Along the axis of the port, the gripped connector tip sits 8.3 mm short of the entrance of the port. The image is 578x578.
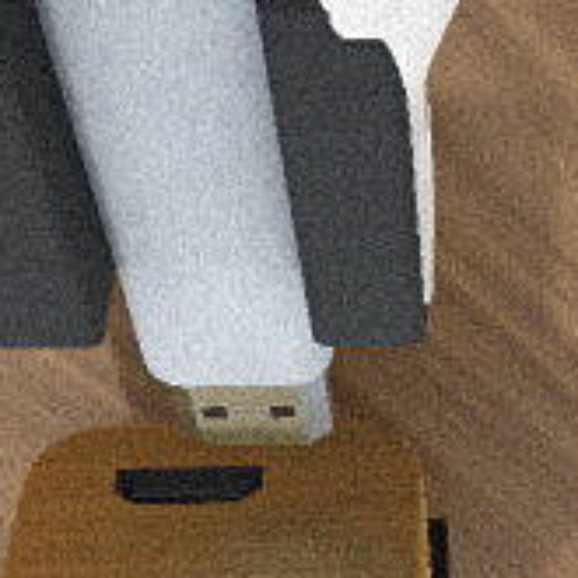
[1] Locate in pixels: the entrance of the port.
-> (188, 485)

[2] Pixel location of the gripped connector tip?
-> (258, 428)

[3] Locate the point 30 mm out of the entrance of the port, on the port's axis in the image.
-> (114, 195)

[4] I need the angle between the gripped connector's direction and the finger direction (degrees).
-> 1°

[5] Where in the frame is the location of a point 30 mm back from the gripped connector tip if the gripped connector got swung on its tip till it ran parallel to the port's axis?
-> (196, 104)

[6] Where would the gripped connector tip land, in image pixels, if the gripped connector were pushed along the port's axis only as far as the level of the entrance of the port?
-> (271, 497)

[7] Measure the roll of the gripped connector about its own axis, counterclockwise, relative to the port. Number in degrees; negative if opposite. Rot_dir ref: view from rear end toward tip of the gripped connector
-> -1

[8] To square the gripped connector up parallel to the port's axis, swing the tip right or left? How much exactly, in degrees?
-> left, 2°

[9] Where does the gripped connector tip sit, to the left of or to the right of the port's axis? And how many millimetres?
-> right, 8 mm

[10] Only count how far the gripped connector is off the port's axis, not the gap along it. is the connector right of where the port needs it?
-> yes

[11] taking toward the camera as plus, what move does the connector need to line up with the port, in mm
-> -4 mm

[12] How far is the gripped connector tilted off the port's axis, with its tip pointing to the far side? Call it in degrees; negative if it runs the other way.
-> 6

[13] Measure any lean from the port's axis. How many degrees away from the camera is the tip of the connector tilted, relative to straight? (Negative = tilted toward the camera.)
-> 6°
